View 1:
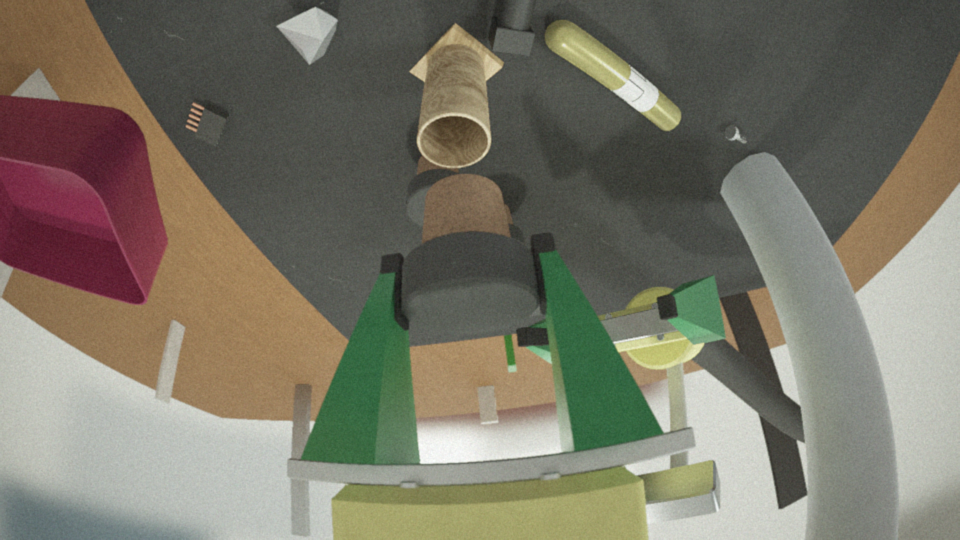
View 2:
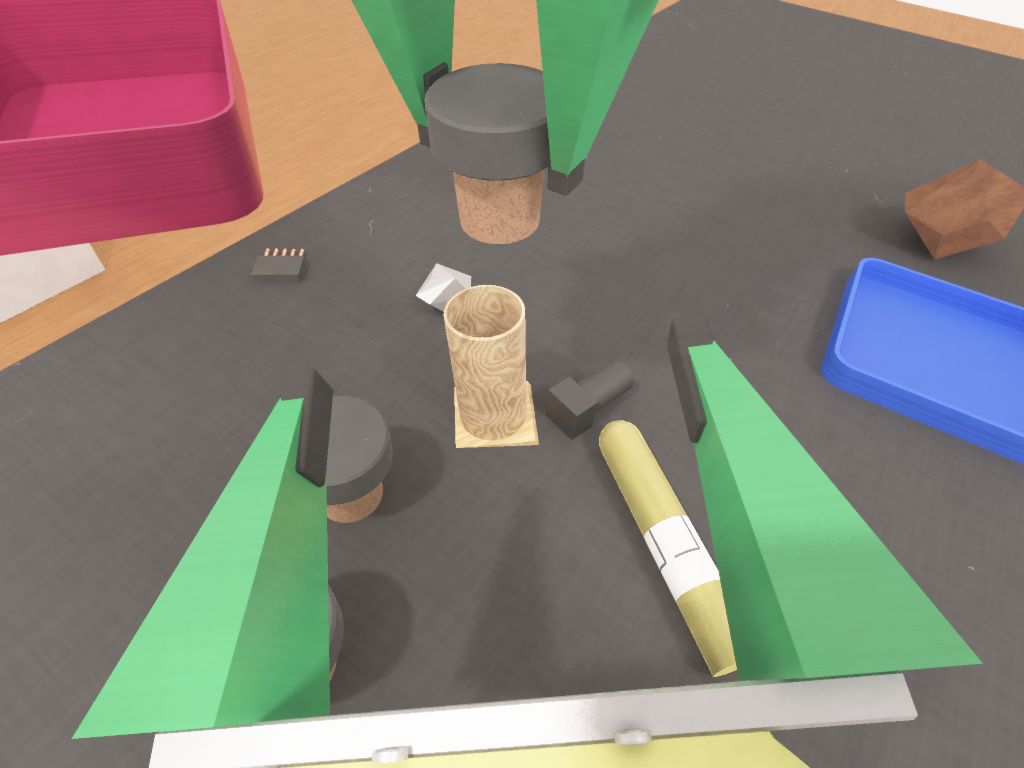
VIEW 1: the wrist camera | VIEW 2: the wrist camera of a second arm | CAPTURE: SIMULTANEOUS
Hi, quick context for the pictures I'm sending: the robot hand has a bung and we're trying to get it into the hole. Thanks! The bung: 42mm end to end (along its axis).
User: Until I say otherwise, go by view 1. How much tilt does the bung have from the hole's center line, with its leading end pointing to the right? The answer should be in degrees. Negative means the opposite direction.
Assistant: -2

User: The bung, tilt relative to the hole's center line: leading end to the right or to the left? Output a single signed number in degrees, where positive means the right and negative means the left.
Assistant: -2

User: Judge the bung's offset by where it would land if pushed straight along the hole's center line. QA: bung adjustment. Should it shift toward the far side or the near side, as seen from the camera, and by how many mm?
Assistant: Far side, 7 mm

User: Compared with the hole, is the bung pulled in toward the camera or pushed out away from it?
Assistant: Pulled in
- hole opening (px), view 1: [453, 142]
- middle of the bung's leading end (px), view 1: [463, 200]
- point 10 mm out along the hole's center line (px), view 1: [453, 157]
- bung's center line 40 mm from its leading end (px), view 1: [470, 304]
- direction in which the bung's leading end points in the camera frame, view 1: [-0.07, -0.87, 0.48]
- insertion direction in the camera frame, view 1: [-0.03, -0.87, 0.49]
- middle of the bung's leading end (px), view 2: [499, 219]
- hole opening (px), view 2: [484, 310]
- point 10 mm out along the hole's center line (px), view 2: [482, 291]
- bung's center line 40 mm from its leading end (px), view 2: [496, 101]
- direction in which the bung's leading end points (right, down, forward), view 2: [0.01, 0.62, 0.79]
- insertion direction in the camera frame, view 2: [0.03, 0.65, 0.76]
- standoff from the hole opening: 40 mm
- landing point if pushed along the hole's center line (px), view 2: [504, 306]
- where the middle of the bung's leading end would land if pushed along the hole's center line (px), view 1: [463, 129]

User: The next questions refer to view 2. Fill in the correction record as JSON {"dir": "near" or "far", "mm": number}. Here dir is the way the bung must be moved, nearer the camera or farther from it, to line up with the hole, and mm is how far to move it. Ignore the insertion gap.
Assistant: {"dir": "near", "mm": 2}

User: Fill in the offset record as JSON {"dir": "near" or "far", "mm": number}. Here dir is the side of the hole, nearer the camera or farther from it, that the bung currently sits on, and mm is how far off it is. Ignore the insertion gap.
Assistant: {"dir": "far", "mm": 2}

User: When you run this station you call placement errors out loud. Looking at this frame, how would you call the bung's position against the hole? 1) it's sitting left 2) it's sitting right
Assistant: 2

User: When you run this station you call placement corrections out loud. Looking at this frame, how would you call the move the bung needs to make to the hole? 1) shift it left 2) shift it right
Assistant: 1

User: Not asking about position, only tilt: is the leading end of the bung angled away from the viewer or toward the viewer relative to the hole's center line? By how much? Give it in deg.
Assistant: away, 2 degrees
